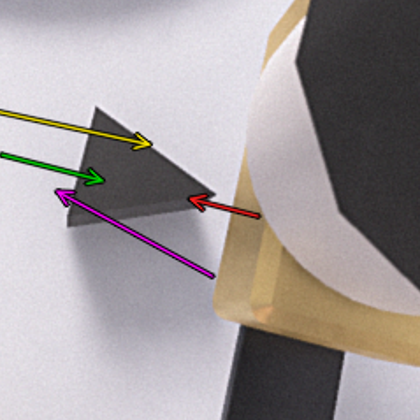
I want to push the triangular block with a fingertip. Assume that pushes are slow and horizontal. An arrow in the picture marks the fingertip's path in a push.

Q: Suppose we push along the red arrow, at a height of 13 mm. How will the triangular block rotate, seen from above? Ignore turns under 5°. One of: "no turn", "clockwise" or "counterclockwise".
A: no turn
